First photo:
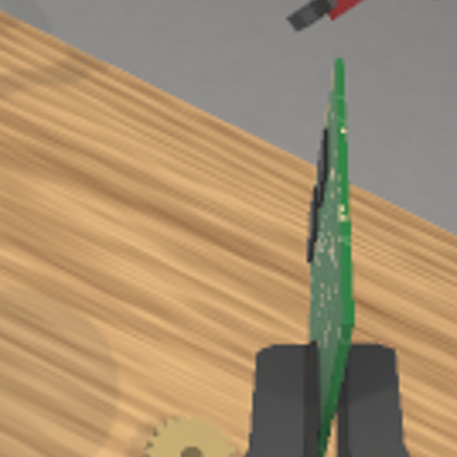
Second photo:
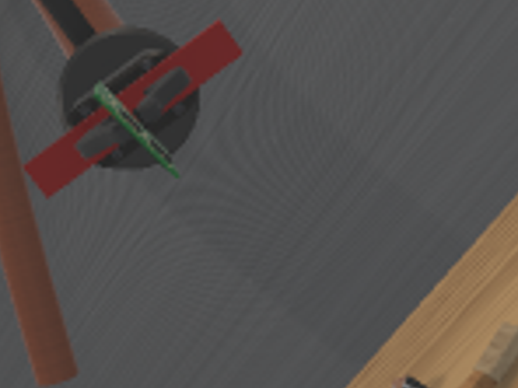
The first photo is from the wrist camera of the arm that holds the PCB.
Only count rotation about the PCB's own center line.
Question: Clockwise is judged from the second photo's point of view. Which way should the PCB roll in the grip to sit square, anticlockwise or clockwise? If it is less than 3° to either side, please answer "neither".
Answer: Clockwise

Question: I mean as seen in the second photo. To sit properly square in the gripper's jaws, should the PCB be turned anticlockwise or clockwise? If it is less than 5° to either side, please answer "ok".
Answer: Clockwise
